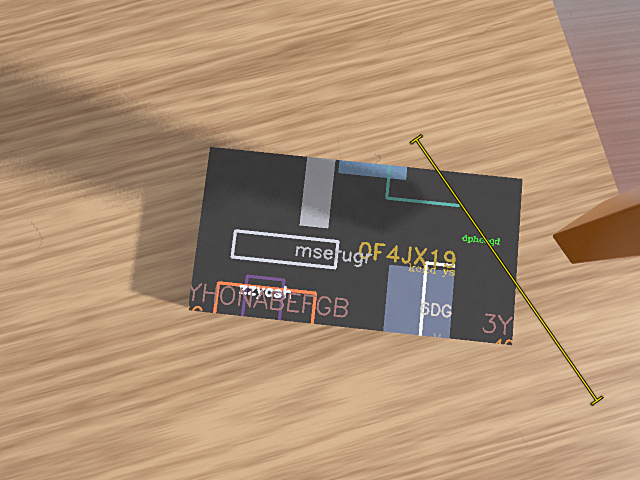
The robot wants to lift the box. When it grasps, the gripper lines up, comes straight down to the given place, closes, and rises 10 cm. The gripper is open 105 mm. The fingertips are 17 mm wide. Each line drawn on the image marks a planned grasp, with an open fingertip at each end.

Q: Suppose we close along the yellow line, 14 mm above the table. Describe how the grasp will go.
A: It slips out as the fingers close.

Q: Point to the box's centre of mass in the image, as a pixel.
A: [355, 247]
